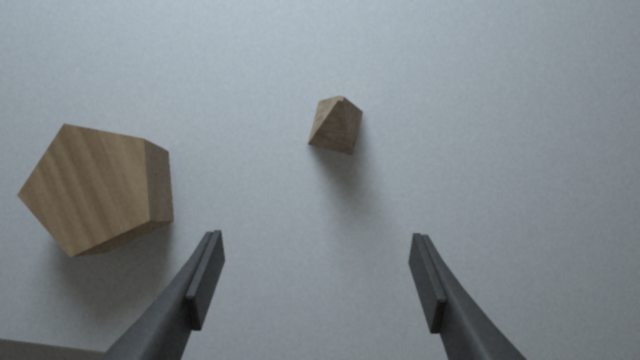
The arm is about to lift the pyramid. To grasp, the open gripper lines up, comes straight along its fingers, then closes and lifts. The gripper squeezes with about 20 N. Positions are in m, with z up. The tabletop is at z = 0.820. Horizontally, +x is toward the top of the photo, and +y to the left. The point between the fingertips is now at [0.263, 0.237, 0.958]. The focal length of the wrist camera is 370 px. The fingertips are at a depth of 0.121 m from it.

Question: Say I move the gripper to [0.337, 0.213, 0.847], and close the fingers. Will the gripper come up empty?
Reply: No
